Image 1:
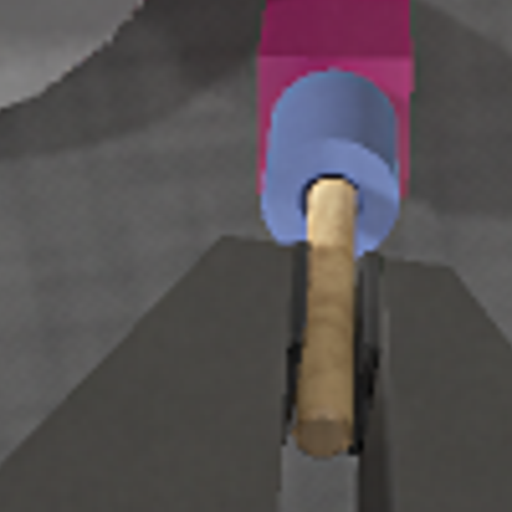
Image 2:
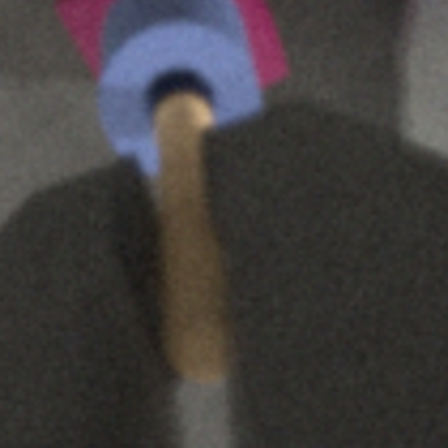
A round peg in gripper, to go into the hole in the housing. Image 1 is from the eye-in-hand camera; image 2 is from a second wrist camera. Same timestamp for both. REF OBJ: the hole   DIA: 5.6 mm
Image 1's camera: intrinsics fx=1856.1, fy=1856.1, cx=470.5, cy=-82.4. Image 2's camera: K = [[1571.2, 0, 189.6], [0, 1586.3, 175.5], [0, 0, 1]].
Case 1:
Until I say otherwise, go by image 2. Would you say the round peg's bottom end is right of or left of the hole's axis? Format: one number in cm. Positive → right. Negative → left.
0.01

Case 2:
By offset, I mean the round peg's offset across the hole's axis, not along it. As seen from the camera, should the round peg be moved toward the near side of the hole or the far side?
near

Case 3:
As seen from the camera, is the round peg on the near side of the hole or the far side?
far

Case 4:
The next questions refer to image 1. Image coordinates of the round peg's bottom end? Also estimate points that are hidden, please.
[333, 197]

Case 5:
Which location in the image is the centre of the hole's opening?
[330, 201]

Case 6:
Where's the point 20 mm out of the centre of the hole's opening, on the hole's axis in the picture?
[324, 319]

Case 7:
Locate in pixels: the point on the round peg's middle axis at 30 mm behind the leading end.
[324, 385]

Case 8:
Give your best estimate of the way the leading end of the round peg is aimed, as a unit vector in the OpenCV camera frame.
[-0.05, -0.32, 0.95]

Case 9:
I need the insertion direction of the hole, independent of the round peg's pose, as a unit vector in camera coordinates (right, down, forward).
[-0.05, -0.32, 0.95]

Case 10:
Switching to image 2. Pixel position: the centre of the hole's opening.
[179, 101]

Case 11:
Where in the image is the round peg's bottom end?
[183, 118]

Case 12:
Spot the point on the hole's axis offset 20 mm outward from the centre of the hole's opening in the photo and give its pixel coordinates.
[190, 206]

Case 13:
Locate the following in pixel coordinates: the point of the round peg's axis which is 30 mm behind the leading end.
[201, 297]

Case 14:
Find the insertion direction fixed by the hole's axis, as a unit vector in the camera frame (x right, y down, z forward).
[-0.04, -0.37, 0.93]

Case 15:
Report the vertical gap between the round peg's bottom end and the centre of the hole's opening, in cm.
0.10 cm

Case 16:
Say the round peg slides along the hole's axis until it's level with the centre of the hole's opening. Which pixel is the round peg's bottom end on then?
[182, 114]

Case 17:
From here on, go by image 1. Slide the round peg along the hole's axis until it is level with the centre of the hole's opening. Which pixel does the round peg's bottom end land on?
[333, 191]
